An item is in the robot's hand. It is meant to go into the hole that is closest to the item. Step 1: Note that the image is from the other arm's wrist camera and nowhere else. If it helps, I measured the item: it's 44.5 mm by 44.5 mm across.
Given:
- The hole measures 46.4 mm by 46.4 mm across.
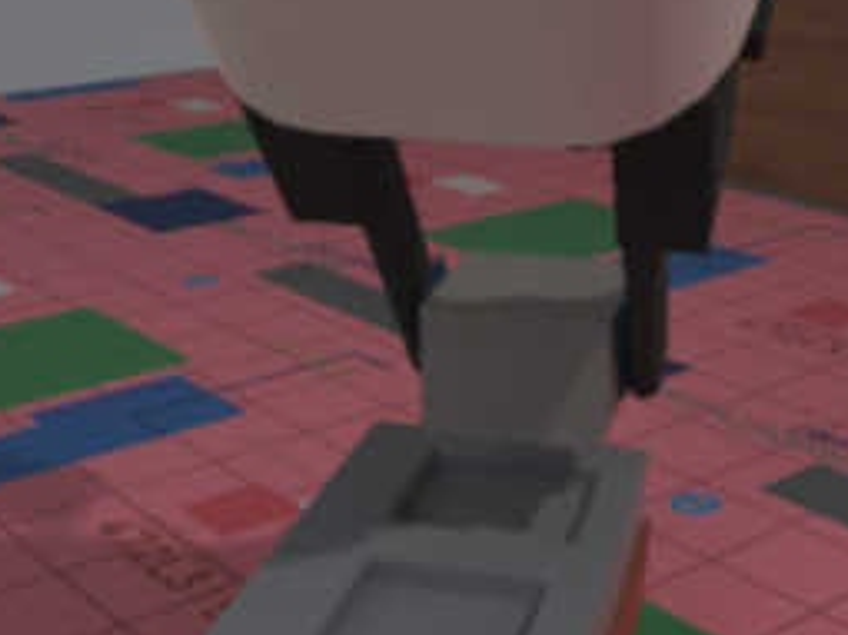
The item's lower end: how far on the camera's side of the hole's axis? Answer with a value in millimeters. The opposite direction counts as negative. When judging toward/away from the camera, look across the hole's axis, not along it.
-0.6
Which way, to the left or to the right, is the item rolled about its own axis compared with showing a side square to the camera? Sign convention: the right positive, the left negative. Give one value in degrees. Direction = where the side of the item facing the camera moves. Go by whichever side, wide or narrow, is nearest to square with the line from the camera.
-12
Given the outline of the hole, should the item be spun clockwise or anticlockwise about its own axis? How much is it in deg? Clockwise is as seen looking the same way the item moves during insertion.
anticlockwise, 1 degree
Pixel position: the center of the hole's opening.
[500, 489]
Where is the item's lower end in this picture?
[529, 406]
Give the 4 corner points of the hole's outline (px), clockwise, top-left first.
[438, 446], [600, 464], [570, 539], [392, 517]
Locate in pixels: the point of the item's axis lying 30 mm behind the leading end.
[535, 285]
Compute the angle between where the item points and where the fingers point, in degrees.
40 degrees
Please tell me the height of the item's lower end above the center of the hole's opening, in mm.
22.7 mm
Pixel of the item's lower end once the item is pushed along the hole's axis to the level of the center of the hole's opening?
[524, 489]
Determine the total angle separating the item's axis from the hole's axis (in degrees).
1 degree
